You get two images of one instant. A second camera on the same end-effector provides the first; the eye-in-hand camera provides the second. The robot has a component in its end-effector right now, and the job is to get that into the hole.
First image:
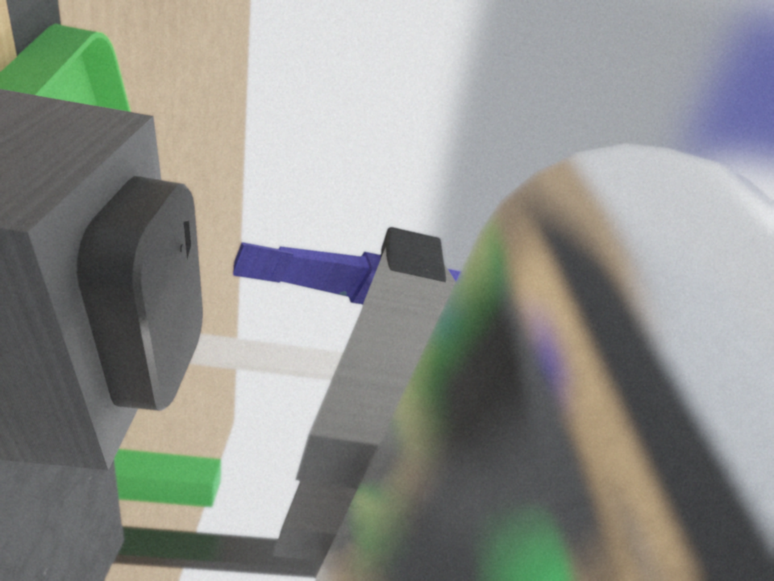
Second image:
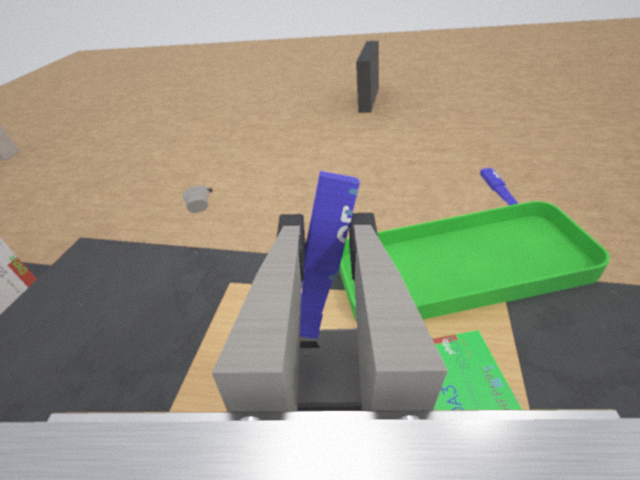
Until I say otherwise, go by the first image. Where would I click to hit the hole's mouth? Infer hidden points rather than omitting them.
(187, 237)

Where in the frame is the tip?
(237, 256)

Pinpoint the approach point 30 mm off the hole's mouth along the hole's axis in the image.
(308, 255)

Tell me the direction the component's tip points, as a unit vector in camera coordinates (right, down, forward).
[-0.84, -0.14, -0.52]

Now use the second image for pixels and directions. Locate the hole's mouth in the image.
(308, 344)

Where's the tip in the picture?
(305, 334)

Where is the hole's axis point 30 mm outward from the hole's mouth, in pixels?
(298, 302)

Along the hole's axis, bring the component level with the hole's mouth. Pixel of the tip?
(309, 351)

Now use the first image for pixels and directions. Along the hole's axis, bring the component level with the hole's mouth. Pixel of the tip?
(183, 248)

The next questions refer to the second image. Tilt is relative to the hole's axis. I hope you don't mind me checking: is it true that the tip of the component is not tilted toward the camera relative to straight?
No

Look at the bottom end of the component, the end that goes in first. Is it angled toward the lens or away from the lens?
toward

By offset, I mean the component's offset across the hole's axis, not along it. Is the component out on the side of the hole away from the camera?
No

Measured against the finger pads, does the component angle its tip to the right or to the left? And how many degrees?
12° left

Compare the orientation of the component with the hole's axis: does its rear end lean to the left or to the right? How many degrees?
20° right

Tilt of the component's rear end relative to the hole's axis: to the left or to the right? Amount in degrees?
20° right

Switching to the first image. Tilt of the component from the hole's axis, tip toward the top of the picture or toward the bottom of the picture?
up

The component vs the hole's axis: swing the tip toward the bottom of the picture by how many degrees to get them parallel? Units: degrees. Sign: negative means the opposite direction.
2
